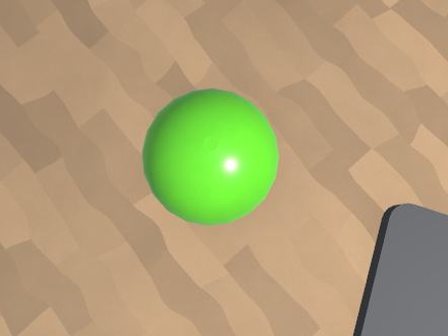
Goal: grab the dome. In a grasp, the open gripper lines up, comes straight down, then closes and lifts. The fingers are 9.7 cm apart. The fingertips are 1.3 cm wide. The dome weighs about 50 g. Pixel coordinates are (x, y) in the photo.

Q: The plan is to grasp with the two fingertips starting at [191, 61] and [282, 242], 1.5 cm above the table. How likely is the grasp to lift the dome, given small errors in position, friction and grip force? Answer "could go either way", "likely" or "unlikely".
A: could go either way
